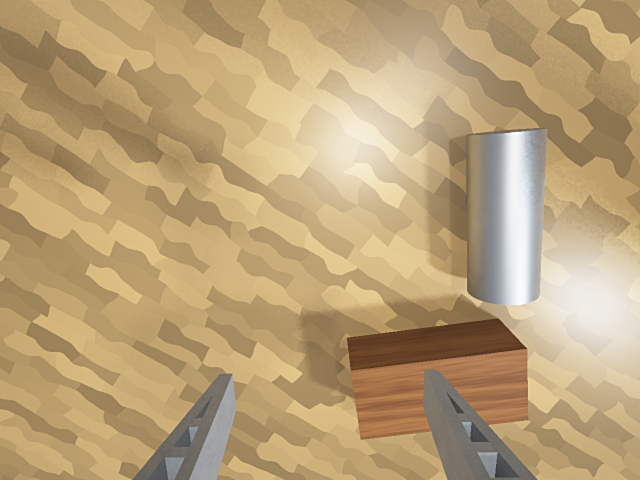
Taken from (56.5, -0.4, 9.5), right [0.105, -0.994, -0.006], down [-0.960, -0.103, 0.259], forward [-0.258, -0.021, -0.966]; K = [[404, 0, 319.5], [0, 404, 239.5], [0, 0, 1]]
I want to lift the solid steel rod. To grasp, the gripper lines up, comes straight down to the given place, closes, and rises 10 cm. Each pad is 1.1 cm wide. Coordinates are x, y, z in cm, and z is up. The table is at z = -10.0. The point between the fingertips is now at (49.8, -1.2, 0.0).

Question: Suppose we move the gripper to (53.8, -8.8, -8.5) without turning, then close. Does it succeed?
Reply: Yes
